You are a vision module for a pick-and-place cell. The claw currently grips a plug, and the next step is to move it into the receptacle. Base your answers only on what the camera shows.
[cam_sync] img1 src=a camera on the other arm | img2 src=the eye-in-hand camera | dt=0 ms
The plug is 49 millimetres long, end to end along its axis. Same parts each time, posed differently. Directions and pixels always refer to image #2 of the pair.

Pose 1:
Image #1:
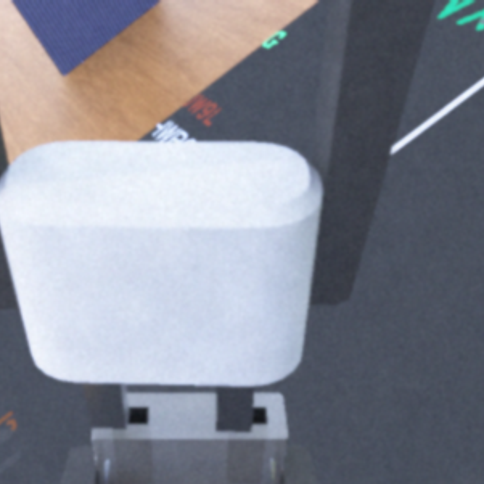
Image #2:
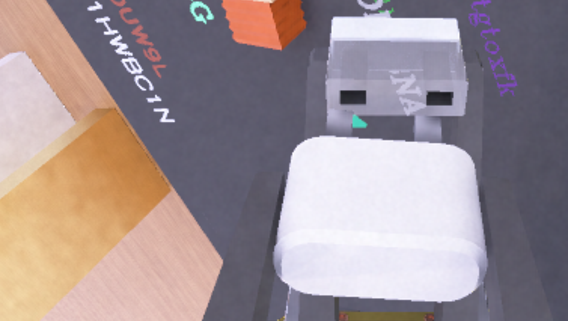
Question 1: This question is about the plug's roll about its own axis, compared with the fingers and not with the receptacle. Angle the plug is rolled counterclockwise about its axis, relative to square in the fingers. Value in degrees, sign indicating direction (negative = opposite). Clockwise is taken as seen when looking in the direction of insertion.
-3.0
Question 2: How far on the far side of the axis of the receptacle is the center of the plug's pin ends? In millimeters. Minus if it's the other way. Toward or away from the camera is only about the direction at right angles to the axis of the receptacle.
4.2
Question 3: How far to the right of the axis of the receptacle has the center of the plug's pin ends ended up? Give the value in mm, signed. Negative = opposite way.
-3.3
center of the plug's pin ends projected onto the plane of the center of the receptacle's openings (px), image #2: (383,111)
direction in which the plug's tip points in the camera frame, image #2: [0.02, -0.62, 0.78]
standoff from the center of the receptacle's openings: 2.7 mm

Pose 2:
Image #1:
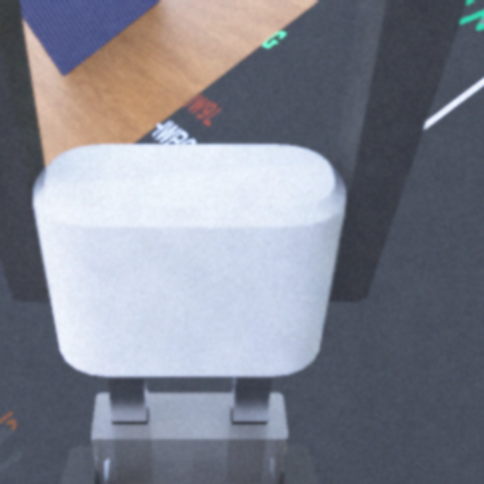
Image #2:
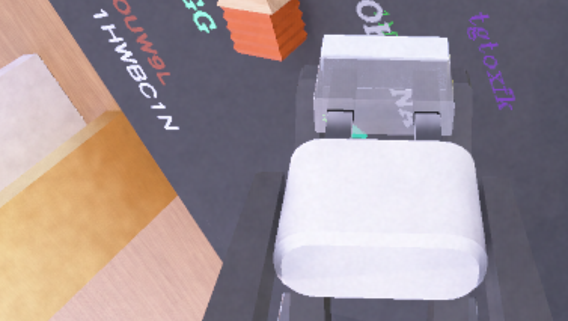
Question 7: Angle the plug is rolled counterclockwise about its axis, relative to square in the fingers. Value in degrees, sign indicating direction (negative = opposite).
0.0
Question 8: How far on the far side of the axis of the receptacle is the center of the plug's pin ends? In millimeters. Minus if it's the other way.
0.0
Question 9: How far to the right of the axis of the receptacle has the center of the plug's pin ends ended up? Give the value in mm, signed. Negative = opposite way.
0.0
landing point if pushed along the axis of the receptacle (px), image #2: (383,117)
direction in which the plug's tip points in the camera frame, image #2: [0.02, -0.62, 0.78]
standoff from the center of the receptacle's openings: 0.1 mm
